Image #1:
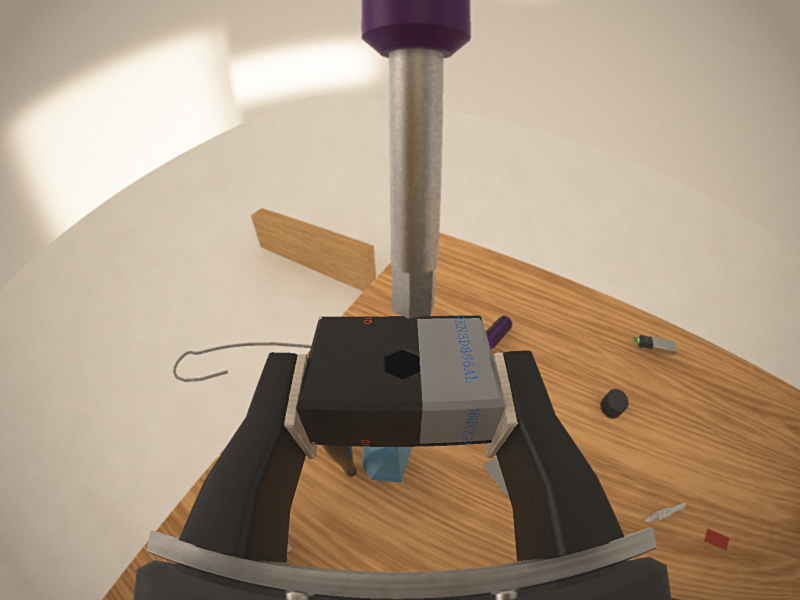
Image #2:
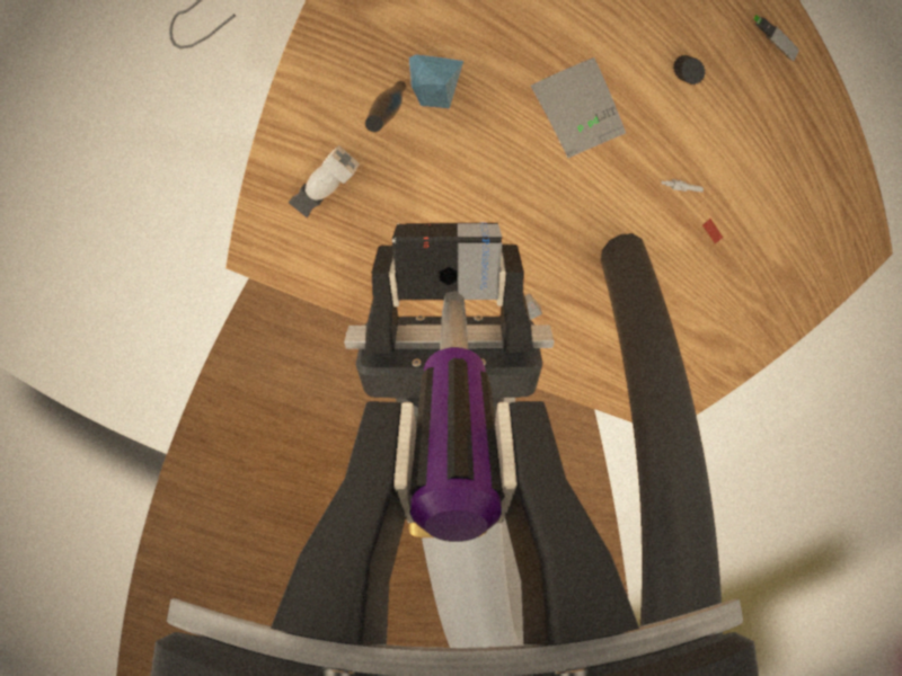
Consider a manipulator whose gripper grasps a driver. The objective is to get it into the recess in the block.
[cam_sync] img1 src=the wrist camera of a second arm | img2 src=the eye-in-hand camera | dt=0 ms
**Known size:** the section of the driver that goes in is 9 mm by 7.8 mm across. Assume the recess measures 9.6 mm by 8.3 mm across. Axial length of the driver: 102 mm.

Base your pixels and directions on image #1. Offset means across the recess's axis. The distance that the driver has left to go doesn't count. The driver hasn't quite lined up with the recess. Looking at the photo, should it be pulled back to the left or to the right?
It should be pulled back to the left.
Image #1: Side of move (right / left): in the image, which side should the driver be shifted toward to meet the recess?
Left
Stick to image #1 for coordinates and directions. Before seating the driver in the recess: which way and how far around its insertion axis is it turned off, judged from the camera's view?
clockwise 13°
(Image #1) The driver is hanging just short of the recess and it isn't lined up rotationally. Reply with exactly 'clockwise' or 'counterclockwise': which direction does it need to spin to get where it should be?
counterclockwise
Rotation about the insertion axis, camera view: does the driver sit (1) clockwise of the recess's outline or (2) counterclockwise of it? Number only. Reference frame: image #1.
1
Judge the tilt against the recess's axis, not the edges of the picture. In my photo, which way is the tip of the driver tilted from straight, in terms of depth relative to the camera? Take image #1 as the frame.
Toward the camera
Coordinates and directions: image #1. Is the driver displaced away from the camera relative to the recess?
No
